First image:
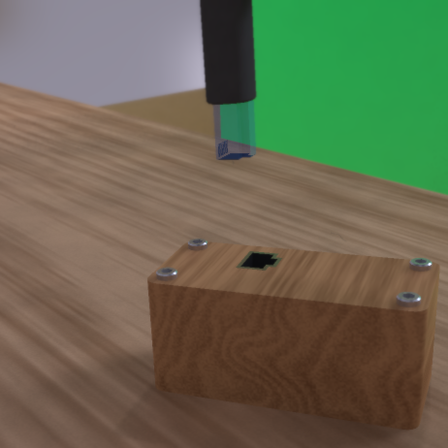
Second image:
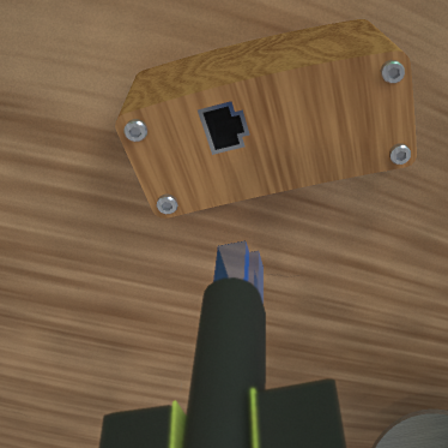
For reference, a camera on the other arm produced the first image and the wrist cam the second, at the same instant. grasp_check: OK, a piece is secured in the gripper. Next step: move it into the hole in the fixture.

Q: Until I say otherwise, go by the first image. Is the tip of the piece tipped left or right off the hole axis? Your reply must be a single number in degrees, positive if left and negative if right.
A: -2
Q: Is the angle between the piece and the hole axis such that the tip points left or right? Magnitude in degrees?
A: Right, 2 degrees
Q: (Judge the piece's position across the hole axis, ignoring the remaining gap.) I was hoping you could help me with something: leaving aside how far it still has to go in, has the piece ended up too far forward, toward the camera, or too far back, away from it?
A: forward
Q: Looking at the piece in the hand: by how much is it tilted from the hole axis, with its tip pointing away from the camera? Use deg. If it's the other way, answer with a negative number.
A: -5
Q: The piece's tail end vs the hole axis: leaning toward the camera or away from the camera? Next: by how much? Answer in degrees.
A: Away, 5 degrees
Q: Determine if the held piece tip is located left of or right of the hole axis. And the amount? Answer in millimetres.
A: Left, 6 mm
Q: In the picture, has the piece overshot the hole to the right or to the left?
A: It has overshot to the left.
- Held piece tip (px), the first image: [234, 156]
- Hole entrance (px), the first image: [257, 260]
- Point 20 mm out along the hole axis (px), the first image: [256, 199]
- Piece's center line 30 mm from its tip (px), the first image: [228, 43]
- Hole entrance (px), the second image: [221, 128]
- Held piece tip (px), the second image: [238, 262]
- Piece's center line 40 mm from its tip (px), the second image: [228, 403]
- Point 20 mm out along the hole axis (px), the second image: [222, 164]
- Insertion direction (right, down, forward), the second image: [-0.01, -0.73, 0.69]
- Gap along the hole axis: 37 mm
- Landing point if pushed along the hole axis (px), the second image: [234, 178]
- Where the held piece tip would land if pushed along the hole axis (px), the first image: [238, 280]
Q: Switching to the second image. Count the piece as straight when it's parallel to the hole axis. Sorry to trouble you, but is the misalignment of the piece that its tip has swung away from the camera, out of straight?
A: Yes
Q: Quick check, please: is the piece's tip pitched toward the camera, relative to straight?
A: No
